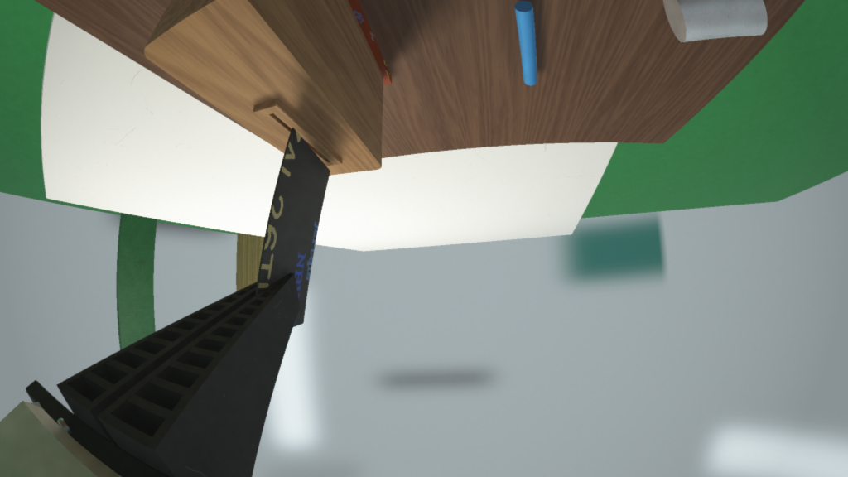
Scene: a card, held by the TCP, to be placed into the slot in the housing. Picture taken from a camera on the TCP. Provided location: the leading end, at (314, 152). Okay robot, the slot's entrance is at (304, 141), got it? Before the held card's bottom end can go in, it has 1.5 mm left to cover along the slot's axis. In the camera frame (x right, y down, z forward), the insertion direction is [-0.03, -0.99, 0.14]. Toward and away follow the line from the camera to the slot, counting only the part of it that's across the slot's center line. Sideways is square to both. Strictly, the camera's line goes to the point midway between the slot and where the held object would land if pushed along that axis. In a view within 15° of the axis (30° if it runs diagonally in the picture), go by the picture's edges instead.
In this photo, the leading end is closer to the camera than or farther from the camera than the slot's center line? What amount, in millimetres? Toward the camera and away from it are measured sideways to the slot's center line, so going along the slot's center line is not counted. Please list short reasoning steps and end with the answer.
Leading end at (314, 152), slot at (304, 141)
Gap along the axis ≈ 1.5 mm
Pushed straight in, it lands at (314, 149)
Its miss has a component of 7.2 px farther from the camera
Scale that way ≈ 0.88 px/mm
Offset = 7.2 / 0.88 = 8.2 mm
So: farther, 8.2 mm
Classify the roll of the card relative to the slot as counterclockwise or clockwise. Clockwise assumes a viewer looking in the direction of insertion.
clockwise
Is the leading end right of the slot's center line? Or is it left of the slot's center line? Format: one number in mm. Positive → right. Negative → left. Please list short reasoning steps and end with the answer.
Leading end at (314, 152), slot at (304, 141)
Gap along the axis ≈ 1.5 mm
Pushed straight in, it lands at (314, 149)
Its miss has a component of 10.9 px right
Scale that way ≈ 2.07 px/mm
Offset = 10.9 / 2.07 = 5.3 mm
So: 5.3
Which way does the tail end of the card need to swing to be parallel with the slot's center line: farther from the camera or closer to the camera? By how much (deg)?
closer, 5°
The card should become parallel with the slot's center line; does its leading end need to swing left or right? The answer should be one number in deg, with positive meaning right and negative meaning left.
-9
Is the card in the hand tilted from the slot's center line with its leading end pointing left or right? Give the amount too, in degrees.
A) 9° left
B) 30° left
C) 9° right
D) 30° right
C
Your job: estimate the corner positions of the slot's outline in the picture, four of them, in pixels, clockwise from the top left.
(270, 115), (274, 114), (329, 161), (326, 161)
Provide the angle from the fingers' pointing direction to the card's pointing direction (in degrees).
68°
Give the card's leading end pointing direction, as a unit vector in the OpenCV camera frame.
[0.15, -0.98, 0.12]
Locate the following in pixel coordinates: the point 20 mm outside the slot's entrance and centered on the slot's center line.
(300, 182)
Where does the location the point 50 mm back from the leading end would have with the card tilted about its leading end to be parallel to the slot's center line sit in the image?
(309, 256)
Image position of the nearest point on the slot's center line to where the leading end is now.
(303, 144)
